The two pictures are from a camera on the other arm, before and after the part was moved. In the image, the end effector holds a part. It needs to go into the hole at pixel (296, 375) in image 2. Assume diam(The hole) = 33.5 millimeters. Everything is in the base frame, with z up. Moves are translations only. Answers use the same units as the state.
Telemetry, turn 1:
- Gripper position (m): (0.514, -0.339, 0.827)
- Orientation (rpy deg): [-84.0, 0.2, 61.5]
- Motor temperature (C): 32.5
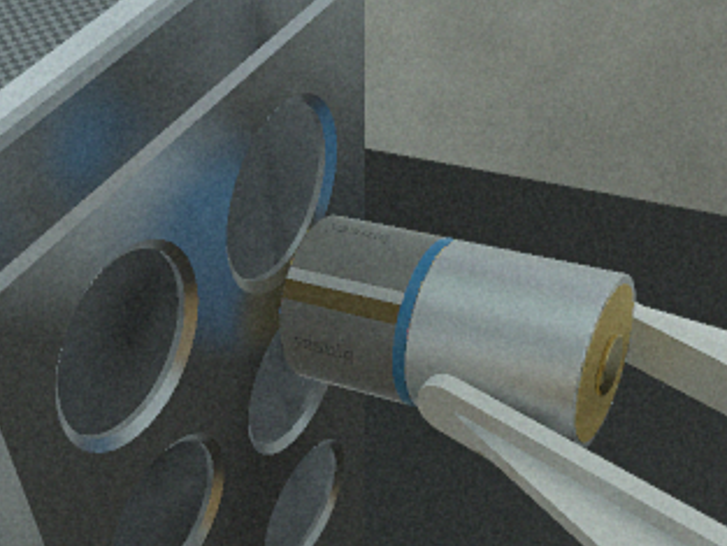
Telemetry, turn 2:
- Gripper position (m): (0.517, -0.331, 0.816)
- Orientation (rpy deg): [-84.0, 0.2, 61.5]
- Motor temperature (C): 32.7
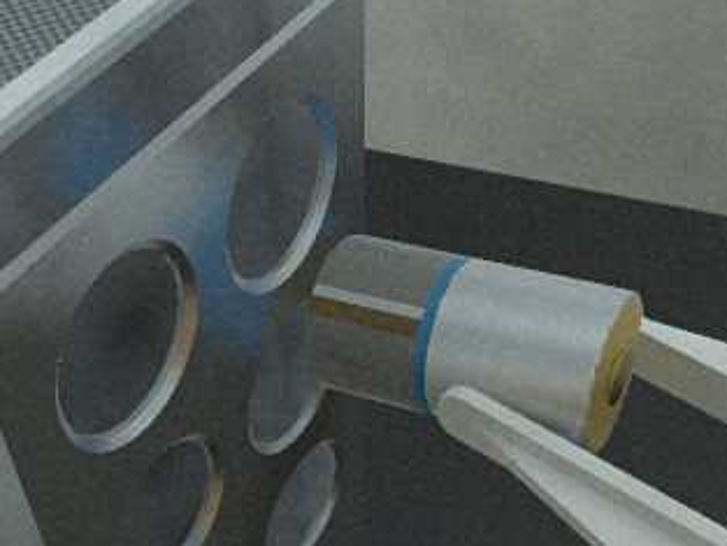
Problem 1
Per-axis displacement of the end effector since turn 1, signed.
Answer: (0.003, 0.008, -0.011)
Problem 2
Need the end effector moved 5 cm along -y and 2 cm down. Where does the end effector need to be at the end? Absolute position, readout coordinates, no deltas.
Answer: (0.517, -0.381, 0.796)
